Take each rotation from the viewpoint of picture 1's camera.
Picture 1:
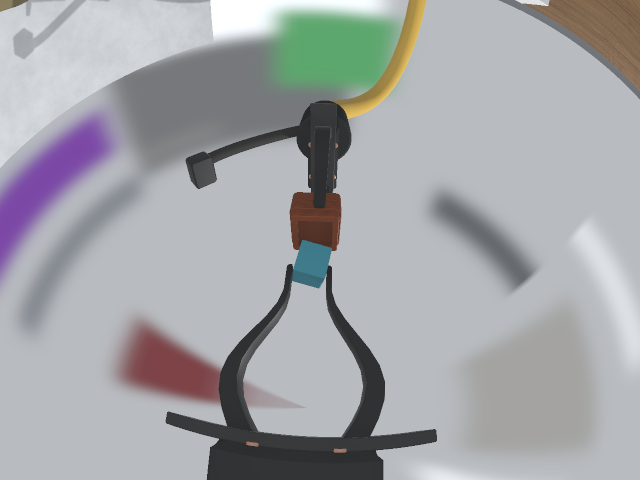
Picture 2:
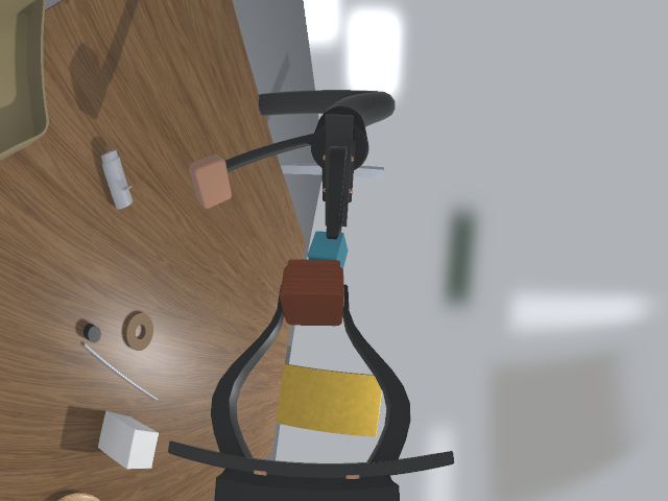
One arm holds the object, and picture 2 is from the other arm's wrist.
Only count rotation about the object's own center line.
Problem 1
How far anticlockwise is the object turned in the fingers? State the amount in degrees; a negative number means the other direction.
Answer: -9.8
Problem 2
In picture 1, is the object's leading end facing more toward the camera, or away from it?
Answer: Away
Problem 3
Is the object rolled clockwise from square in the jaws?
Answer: Yes
